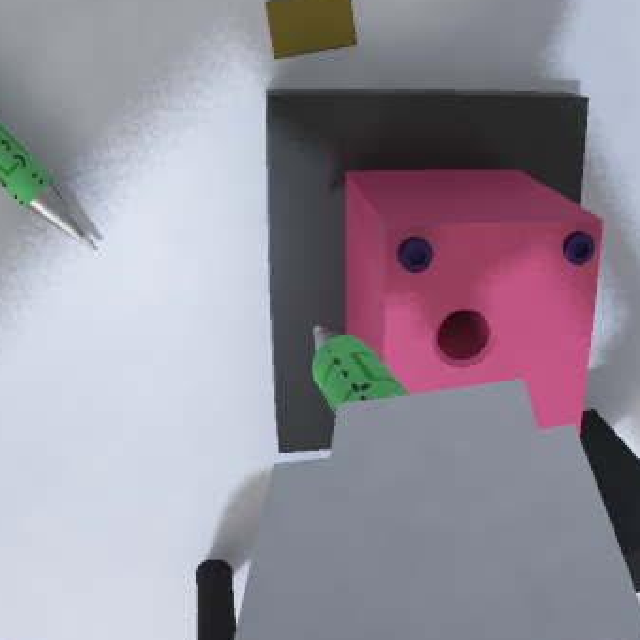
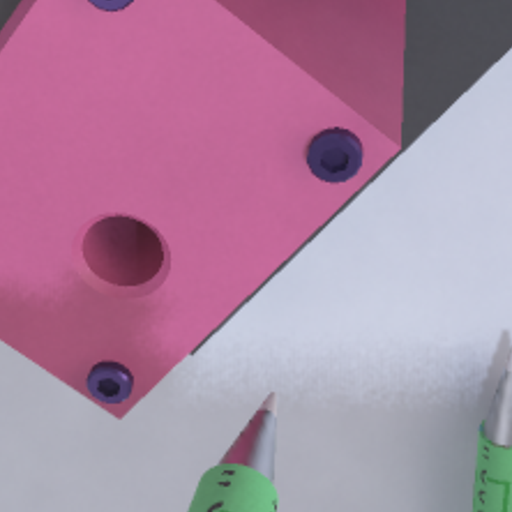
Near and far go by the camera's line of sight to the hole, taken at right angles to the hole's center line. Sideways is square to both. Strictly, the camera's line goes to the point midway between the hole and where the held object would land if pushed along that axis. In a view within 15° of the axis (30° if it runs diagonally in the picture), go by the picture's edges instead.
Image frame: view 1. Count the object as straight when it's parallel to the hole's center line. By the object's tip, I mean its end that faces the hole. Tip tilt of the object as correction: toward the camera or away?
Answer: As correction, the tip should be tilted 1.8° toward the camera.
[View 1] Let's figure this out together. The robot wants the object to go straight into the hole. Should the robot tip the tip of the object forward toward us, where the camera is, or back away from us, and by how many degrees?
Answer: Forward toward us, 1.8 degrees.
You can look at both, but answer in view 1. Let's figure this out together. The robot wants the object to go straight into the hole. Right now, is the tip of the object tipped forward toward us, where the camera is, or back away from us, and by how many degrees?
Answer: Back away from us, 1.8 degrees.
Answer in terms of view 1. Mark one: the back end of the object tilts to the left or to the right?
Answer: right
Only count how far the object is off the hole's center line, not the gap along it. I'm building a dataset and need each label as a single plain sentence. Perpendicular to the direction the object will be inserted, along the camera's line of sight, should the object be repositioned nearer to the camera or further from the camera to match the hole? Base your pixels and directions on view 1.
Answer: It should be repositioned further from the camera.
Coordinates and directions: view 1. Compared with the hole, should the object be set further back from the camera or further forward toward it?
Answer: Further back
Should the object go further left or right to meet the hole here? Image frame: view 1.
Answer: right
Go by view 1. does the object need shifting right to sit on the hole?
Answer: yes
